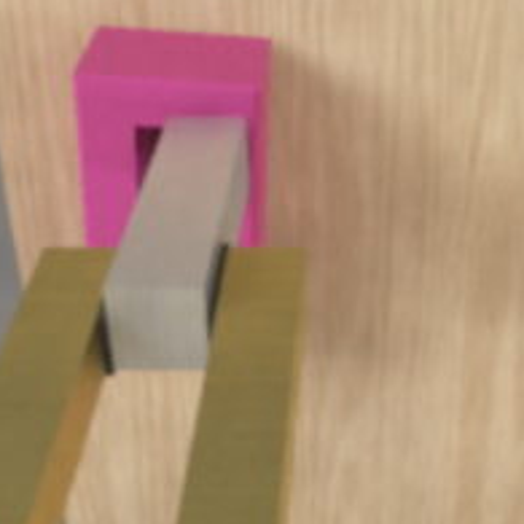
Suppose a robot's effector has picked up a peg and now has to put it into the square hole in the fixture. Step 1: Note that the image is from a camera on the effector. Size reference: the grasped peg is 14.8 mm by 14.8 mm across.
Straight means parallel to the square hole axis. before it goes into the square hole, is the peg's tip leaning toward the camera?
no
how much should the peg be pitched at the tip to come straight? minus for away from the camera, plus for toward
+2°
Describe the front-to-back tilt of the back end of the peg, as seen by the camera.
Leaning toward the camera
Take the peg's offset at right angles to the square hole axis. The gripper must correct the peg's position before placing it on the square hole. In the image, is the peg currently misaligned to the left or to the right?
To the right
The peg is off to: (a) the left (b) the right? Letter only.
b
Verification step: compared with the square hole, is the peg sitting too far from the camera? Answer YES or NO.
NO
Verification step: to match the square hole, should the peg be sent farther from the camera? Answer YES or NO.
YES
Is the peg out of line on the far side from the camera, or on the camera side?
On the camera side, 6.9 mm.
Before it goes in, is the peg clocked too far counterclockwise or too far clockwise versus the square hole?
counterclockwise
